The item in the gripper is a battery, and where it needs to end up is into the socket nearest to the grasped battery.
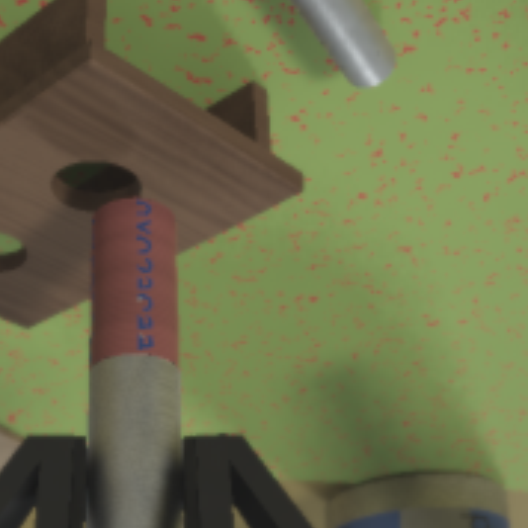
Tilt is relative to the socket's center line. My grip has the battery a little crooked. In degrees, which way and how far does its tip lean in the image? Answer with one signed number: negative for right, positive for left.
2°

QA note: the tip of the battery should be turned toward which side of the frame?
Right

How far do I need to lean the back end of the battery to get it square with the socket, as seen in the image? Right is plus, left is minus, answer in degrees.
-2°

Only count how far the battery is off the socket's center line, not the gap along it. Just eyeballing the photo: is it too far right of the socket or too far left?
It's too far right.

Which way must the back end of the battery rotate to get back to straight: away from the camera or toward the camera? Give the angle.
Away from the camera, 2°
